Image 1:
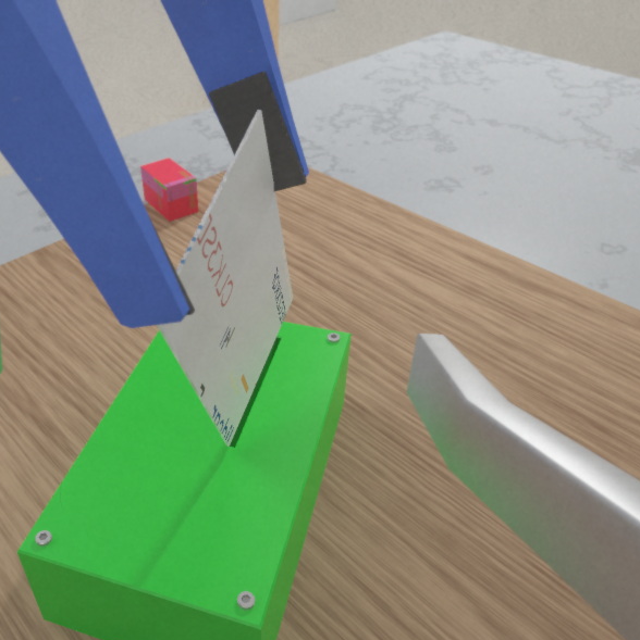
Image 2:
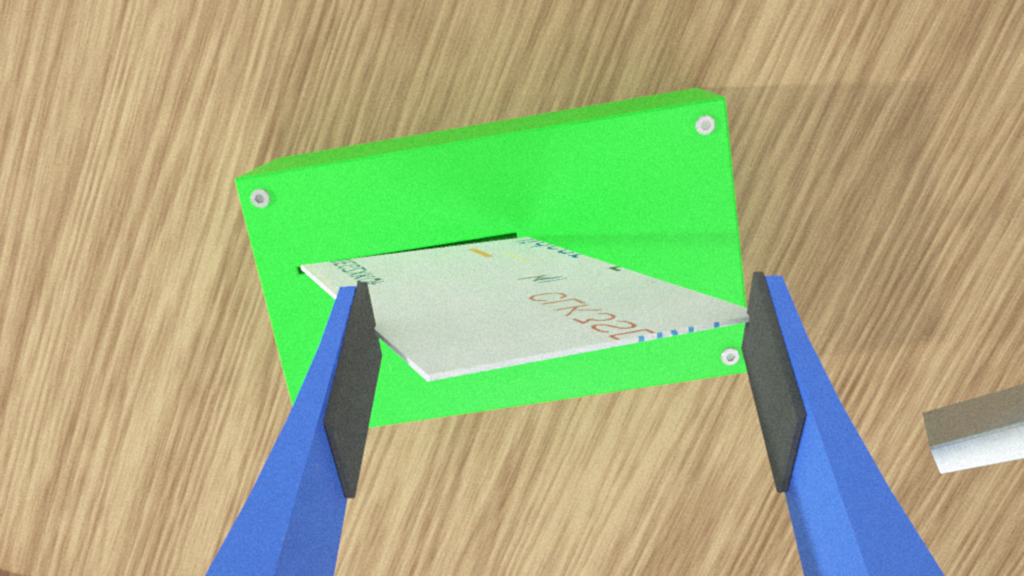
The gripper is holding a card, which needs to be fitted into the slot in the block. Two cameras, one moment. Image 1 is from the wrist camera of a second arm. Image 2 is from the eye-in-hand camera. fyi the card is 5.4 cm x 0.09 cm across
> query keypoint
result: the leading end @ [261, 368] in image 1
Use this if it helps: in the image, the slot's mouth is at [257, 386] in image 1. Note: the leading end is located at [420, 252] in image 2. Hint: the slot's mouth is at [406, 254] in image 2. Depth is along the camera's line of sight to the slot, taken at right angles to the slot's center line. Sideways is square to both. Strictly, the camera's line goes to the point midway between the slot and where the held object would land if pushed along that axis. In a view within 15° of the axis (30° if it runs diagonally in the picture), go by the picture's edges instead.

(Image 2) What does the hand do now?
Swing the card's tail end 20° left and 17° away from the camera, pivoting on its leading end. Roll it 7° counterclockwise, as seen from its tail end. Move the card 2.6 mm left and 6.0 mm away from the camera. Then slide it straight in.
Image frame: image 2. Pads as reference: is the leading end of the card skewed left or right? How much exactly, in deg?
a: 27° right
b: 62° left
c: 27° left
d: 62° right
c
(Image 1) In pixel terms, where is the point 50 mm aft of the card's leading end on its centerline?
[236, 292]
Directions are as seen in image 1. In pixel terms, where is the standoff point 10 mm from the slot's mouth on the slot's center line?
[257, 364]
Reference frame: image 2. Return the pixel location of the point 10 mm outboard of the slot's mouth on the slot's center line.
[400, 264]
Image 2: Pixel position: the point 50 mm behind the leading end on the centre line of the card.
[507, 294]
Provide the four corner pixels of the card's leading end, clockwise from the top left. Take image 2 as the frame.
[307, 264], [522, 237], [522, 241], [307, 268]
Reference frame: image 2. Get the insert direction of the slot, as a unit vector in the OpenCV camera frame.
[0.02, -0.27, 0.96]
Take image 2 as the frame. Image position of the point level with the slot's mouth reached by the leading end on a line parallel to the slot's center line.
[427, 238]
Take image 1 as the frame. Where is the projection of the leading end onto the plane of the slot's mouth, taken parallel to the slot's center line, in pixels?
[261, 400]
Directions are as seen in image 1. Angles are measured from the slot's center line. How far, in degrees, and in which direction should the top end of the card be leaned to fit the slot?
7° to the right
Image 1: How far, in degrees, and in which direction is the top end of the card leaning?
7° to the left
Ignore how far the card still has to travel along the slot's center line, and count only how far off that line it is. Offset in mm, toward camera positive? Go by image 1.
6.4 mm
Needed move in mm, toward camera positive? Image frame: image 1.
-6.4 mm
